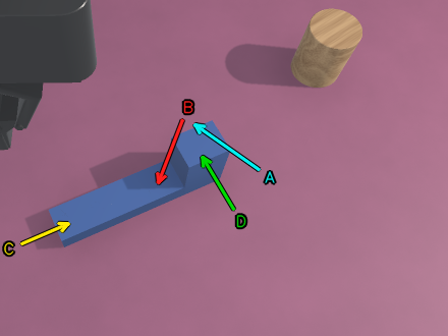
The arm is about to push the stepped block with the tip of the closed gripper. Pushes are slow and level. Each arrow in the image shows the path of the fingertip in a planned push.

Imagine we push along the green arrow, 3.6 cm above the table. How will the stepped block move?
It slides, and turns counterclockwise by about 15° (seen from above).
